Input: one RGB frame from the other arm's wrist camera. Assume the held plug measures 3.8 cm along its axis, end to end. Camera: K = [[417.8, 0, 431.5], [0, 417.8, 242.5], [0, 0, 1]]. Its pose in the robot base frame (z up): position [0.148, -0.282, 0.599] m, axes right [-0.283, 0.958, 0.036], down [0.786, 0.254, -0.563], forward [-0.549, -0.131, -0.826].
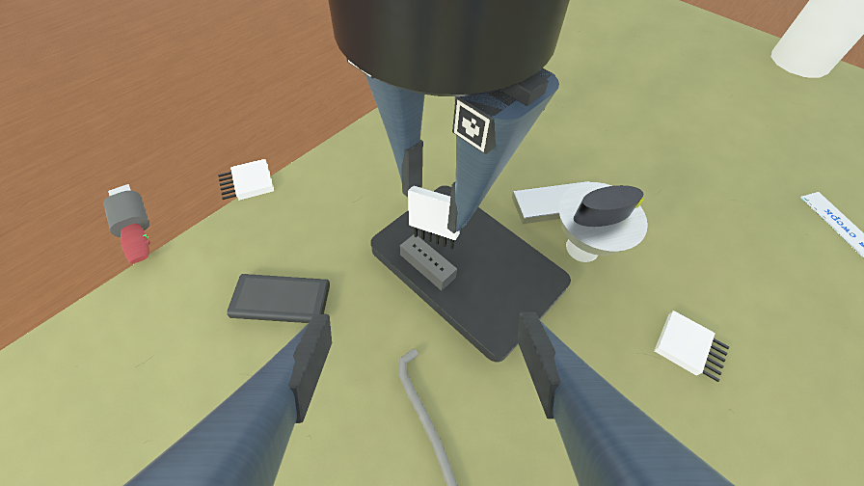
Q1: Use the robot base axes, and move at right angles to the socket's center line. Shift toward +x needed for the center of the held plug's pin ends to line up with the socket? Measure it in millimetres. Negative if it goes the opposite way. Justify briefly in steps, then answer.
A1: Move to the right ≈ -3.0 mm, along [-0.24, 0.97, 0.00]
Move further from the camera ≈ -3.3 mm, along [-0.97, -0.24, 0.00]
x: -3.0 × -0.24 + -3.3 × -0.97 = 3.9 mm
So: 3.9

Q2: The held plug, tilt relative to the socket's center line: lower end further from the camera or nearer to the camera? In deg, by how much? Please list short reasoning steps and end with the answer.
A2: Lower end at (433, 242)
30 mm back along its center line: (434, 206)
If it were straight, that would be at (435, 213)
The difference has a component of 7.5 px further from the camera
At about 1.33 px/mm, that's 7.5 / 1.33 = 5.6 mm
Its top leans asin(5.6 / 30) = 11° that way, so its lower end points nearer to the camera
So: nearer, 11°

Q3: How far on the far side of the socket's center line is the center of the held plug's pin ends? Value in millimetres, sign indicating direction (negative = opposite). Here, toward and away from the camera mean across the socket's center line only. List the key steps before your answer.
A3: Lower end at (433, 242), socket at (428, 256)
Gap along the axis ≈ 12.5 mm
Pushed straight in, it lands at (432, 253)
Its miss has a component of 4.2 px further from the camera
Scale that way ≈ 1.27 px/mm
Offset = 4.2 / 1.27 = 3.3 mm
So: 3.3

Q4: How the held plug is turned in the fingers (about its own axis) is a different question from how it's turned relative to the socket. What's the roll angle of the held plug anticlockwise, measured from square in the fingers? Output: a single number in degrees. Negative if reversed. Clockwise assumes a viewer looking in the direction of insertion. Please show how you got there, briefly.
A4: Across its lower end, its midline runs from (414, 236) to (453, 248)
Square in the fingers, that would run from (418, 232) to (449, 252)
So it's rolled about 19° anticlockwise
So: 19

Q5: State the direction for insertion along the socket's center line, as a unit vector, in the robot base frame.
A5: [0.00, 0.00, -1.00]

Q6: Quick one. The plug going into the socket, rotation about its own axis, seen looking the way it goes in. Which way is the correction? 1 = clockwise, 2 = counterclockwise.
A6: 1

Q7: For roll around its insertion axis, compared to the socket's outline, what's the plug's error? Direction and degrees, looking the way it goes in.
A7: Counterclockwise 19°

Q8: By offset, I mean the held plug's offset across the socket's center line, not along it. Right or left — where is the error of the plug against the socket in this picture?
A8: Right

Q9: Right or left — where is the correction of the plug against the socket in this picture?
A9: Left

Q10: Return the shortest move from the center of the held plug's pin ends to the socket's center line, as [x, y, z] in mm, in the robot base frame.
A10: [3.9, -2.2, 0.0]
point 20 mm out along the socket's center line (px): (429, 239)
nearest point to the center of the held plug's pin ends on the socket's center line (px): (428, 246)
